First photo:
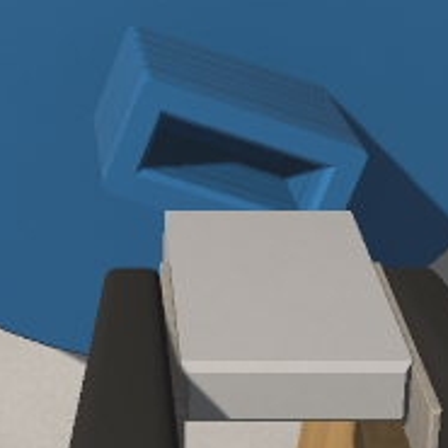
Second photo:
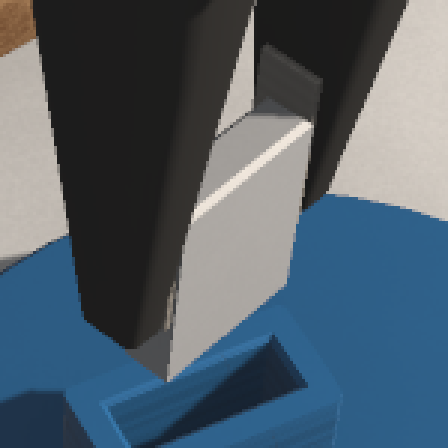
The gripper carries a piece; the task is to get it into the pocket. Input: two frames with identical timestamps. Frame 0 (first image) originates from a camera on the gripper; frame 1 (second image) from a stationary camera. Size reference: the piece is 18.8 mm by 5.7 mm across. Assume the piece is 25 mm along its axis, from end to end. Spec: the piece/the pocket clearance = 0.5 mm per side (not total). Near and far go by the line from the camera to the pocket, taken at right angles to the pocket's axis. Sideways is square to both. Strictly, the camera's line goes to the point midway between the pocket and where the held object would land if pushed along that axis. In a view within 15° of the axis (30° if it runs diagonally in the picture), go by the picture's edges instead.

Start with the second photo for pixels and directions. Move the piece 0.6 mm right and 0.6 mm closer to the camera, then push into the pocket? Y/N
No. Tilt the piece's tail end 4 degrees closer to the camera, pivoting on its leading end. Twist it 20 degrees clockwise, as seen from its tail end. Then make that move, and slide it straight in.
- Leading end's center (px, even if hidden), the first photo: [255, 232]
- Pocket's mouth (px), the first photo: [236, 170]
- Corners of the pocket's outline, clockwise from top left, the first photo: [164, 117], [328, 170], [305, 222], [143, 171]
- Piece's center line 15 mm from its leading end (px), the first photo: [278, 321]
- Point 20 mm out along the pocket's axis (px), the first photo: [273, 266]
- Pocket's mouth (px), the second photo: [203, 394]
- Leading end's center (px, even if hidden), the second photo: [206, 322]
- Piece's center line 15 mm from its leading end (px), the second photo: [219, 225]
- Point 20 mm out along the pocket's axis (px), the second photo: [216, 281]
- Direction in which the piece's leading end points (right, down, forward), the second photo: [-0.03, 0.60, 0.80]
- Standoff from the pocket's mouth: 12.1 mm
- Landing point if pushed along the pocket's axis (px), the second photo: [198, 389]
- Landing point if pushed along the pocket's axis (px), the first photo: [234, 177]
